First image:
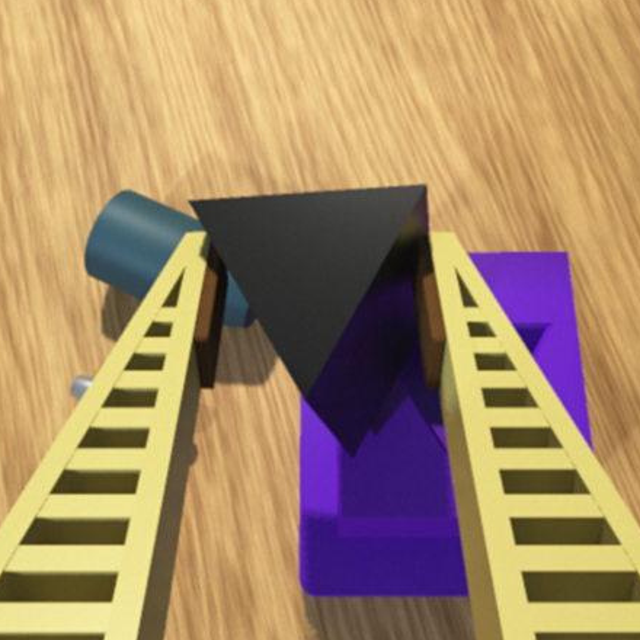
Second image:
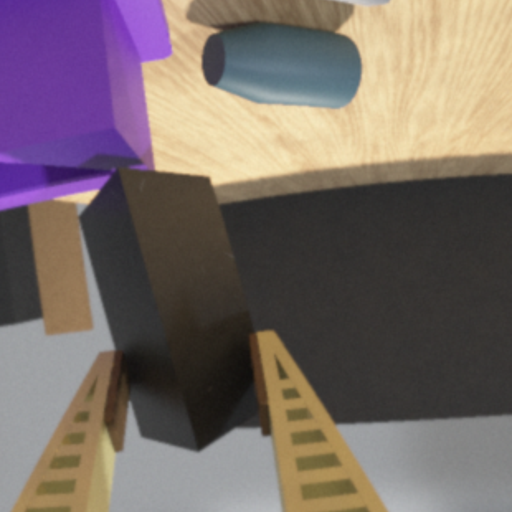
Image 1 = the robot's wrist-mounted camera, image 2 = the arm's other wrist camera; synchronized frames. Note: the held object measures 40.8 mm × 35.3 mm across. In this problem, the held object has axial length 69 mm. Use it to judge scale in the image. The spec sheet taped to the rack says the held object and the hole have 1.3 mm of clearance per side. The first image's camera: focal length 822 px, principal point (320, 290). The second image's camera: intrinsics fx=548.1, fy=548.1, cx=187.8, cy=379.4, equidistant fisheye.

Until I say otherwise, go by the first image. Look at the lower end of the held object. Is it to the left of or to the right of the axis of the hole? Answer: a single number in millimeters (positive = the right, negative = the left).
-26.7

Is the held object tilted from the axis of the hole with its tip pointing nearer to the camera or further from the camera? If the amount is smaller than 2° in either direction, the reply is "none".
further

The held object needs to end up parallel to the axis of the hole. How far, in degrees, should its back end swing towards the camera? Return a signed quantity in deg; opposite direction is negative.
-6

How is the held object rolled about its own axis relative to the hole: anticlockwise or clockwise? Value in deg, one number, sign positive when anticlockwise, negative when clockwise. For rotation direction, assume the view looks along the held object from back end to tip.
0

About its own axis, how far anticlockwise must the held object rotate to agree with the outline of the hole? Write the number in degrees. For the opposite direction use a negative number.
0
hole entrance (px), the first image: (461, 376)
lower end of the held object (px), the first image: (351, 360)
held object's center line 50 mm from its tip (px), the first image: (321, 294)
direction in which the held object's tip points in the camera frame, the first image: [0.15, 0.32, 0.93]
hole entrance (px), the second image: (34, 179)
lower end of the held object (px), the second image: (135, 187)
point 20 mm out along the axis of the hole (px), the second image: (43, 249)
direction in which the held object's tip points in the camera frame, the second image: [-0.27, -0.96, -0.11]
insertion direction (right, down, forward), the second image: [-0.13, -0.97, -0.18]
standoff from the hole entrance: 7.2 mm
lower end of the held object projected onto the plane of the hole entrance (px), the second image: (132, 162)
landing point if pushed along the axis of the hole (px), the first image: (350, 369)

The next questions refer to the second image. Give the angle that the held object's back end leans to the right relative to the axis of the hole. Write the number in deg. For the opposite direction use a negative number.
7

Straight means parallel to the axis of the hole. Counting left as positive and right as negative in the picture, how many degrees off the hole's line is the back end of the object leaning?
-7°
